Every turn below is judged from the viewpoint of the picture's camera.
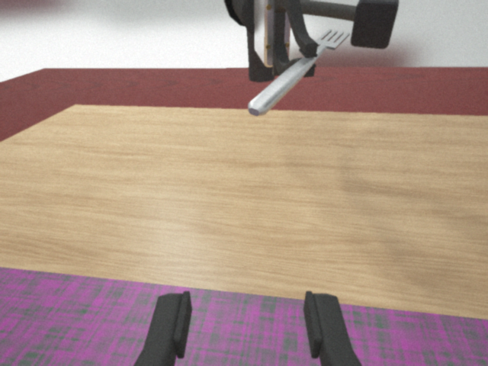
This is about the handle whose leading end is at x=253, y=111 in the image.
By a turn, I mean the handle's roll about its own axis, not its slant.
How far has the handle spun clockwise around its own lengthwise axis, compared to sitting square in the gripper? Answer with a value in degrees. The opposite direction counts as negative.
+3
